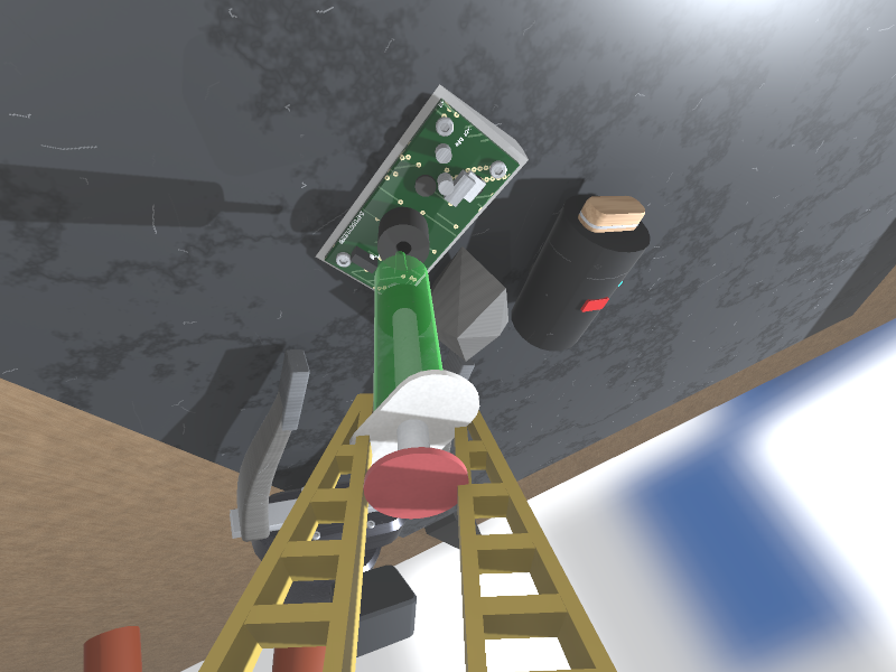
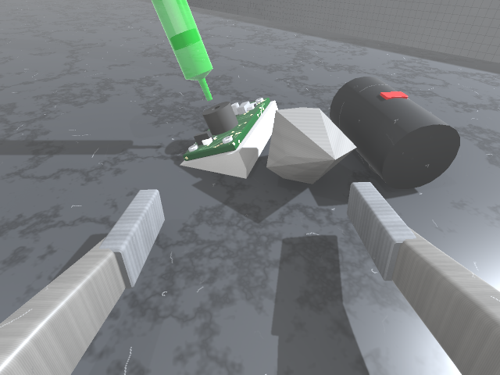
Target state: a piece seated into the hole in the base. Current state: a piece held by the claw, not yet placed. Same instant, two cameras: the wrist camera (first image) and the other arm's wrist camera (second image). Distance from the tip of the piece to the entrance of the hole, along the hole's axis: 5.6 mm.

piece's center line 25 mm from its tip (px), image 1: (402, 294)

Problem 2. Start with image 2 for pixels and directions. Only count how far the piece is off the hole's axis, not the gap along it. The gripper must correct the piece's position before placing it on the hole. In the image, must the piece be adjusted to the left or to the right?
To the right

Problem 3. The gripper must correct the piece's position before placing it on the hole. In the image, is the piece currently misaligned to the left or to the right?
To the left
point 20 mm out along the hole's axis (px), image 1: (403, 279)

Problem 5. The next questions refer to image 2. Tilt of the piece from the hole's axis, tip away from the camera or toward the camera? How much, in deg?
toward, 2.7°
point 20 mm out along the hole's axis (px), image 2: (201, 75)
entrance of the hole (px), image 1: (403, 248)
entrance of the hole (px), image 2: (215, 108)

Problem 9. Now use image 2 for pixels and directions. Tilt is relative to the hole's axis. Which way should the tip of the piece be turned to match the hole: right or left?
Right
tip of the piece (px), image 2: (210, 99)
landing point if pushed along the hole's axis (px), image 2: (213, 108)
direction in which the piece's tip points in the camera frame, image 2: [0.34, 0.84, 0.42]
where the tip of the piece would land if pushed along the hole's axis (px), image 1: (400, 246)
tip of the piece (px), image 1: (400, 255)
